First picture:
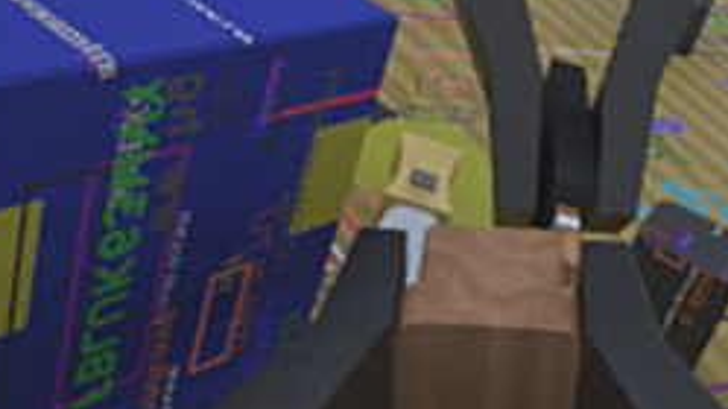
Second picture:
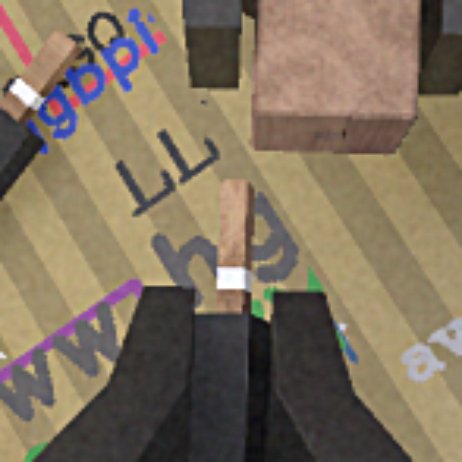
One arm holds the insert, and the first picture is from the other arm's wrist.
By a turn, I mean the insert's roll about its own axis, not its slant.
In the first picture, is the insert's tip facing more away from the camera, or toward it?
Toward
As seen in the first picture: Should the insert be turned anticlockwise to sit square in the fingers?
Yes
